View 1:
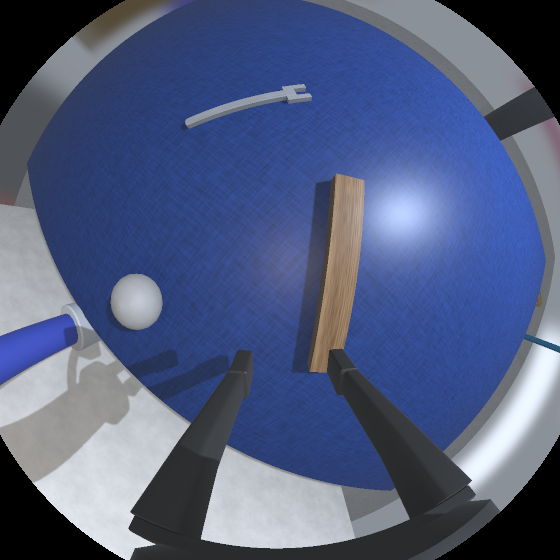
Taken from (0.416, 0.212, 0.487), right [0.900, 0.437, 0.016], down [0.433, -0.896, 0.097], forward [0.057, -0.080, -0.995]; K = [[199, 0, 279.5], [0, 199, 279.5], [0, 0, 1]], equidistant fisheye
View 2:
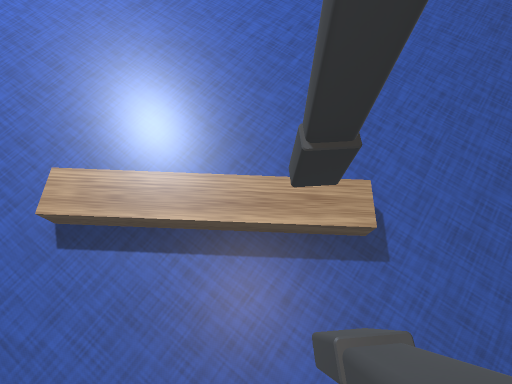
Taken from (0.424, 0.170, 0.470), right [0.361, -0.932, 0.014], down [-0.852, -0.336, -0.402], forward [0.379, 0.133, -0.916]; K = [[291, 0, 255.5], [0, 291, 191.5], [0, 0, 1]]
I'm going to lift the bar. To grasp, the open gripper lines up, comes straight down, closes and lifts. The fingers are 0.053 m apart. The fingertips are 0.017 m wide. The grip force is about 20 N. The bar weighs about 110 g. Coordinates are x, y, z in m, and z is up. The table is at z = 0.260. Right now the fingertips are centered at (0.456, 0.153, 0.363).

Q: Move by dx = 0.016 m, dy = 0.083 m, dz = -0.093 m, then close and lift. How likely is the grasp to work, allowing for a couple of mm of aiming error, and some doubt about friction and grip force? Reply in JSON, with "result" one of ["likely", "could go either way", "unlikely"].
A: {"result": "unlikely"}
